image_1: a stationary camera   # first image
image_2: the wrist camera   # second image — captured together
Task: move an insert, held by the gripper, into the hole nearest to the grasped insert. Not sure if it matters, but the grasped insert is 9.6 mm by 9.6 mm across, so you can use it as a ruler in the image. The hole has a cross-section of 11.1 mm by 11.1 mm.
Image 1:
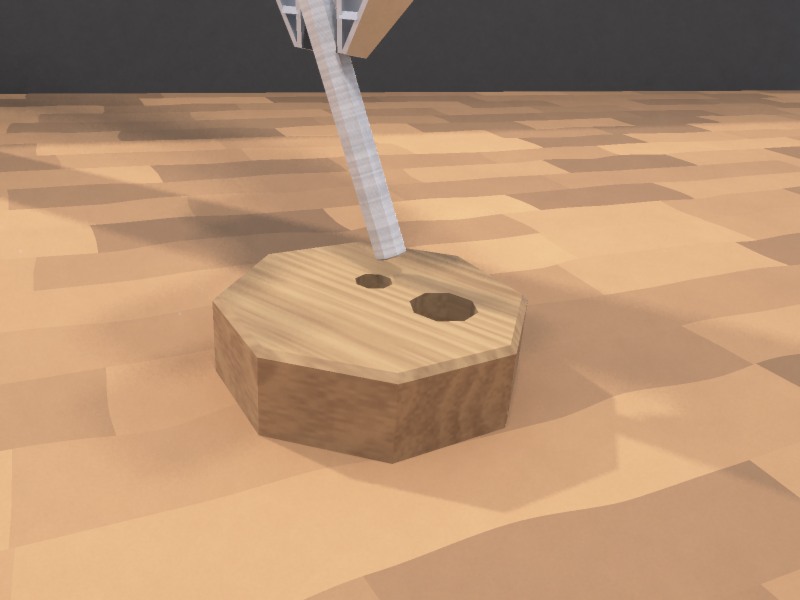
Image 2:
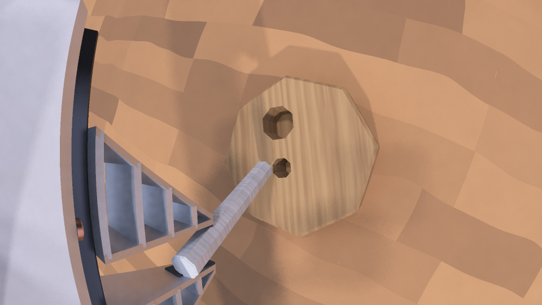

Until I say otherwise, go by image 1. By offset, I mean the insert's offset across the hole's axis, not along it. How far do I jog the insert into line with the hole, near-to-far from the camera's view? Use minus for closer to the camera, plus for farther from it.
-6.4 mm
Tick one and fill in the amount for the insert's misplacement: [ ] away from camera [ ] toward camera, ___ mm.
Away from camera, 6.4 mm
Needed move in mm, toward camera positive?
6.4 mm
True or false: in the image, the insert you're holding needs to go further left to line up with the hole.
True
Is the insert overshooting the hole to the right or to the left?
right
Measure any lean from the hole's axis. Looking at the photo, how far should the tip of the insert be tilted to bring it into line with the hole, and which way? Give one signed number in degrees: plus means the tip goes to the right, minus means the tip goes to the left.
-20°
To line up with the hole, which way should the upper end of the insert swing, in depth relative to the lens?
Toward the lens
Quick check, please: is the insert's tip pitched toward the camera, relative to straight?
Yes
